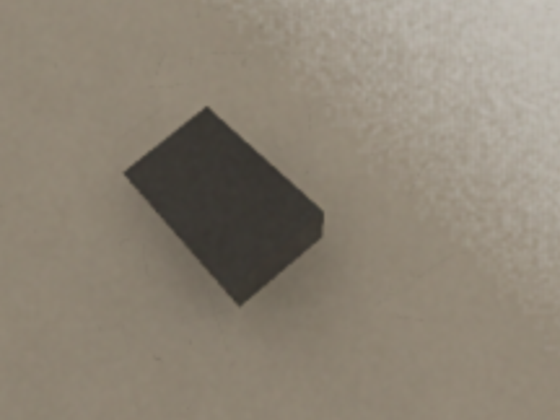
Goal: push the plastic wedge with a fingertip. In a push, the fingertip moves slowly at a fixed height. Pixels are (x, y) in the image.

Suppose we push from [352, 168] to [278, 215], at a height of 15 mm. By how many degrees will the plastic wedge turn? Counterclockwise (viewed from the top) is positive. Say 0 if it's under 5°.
-29
